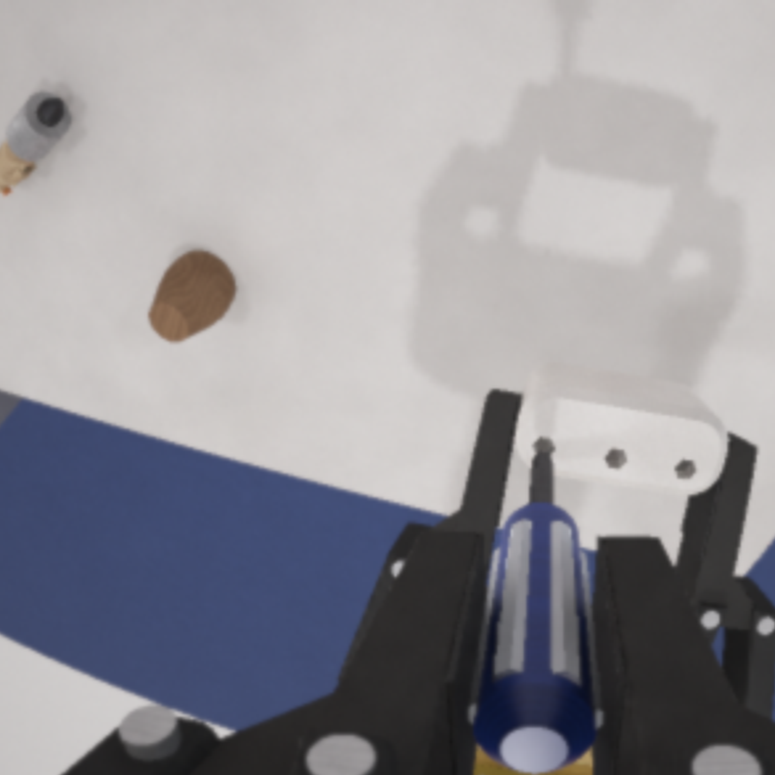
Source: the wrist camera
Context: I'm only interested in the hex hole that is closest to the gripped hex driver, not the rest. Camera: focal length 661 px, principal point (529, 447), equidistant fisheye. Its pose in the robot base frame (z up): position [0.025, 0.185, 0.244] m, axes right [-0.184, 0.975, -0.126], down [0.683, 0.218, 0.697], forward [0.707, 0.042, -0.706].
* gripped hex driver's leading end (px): (542, 460)
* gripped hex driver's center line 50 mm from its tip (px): (539, 575)
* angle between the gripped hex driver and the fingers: 0°
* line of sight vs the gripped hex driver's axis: 19°
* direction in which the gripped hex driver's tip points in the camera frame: [0.03, -0.31, 0.95]
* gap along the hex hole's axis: 0.005 m
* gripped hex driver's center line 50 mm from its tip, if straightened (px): (539, 575)
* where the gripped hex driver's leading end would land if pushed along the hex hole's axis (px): (542, 452)
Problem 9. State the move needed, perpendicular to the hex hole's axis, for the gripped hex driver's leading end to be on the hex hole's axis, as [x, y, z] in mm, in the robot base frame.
[-1.0, -0.1, -0.5]
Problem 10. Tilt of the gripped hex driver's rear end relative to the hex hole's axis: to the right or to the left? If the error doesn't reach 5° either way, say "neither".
neither
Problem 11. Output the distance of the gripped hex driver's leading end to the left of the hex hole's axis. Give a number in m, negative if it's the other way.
0.000
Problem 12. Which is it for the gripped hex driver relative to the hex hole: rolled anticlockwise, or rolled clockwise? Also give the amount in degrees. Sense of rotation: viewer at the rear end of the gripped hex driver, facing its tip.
Unclear from this view: somewhere between 18° clockwise and 13° anticlockwise. I'd look again from closer, or from another side.
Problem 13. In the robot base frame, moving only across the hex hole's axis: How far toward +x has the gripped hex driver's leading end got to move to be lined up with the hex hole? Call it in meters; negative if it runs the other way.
-0.001
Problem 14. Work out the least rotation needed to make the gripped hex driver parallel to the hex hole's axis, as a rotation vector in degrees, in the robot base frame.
[0, 0, 0]
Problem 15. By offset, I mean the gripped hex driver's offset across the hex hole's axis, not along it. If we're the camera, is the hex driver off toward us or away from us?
away from us
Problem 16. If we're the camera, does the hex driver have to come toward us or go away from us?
toward us
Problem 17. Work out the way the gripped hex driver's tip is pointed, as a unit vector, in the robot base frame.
[0.46, 0.00, -0.89]
